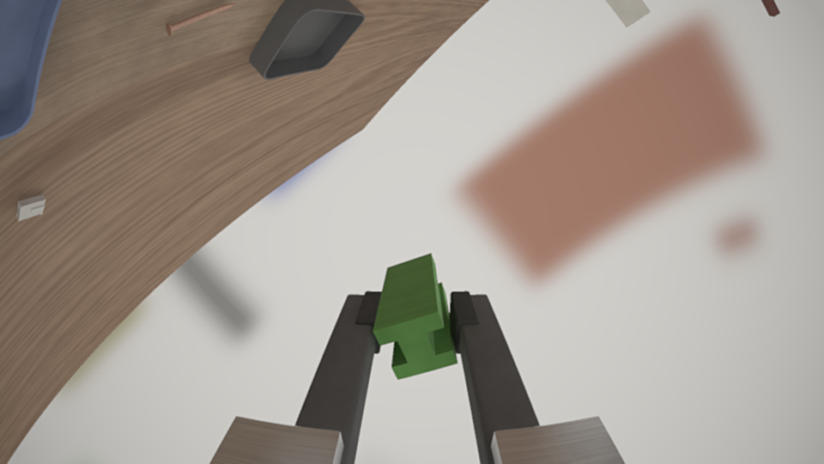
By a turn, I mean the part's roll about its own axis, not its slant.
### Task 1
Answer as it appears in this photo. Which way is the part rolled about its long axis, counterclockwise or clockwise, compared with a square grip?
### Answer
counterclockwise
